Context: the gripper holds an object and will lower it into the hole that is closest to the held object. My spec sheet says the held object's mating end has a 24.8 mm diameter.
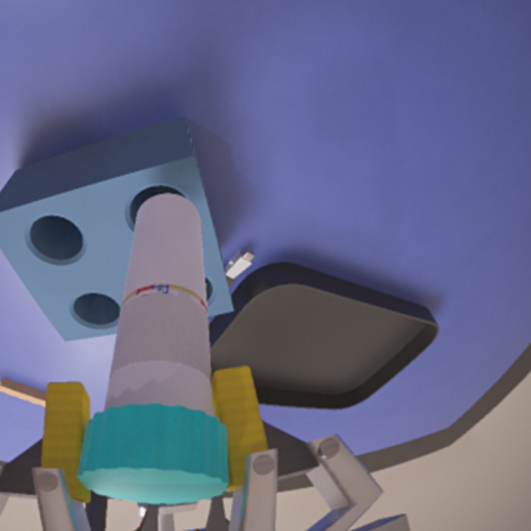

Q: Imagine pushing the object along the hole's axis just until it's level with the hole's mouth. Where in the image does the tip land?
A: [167, 200]
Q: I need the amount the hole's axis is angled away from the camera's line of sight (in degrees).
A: 33
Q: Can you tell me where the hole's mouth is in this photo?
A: [159, 214]
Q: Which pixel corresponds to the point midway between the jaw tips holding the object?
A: [149, 386]
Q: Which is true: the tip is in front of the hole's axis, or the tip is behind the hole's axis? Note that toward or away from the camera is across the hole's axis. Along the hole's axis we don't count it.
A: In front
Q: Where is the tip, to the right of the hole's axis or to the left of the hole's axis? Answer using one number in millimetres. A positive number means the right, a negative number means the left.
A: 3
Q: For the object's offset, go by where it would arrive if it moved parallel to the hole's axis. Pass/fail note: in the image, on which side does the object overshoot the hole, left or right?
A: Right
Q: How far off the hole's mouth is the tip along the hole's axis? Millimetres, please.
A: 15 mm
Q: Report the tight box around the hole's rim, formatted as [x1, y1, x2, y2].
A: [129, 187, 190, 238]
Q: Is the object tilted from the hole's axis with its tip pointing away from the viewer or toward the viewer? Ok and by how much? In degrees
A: 0 deg
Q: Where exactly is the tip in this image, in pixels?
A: [168, 220]
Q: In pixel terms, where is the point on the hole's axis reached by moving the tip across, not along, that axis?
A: [160, 234]
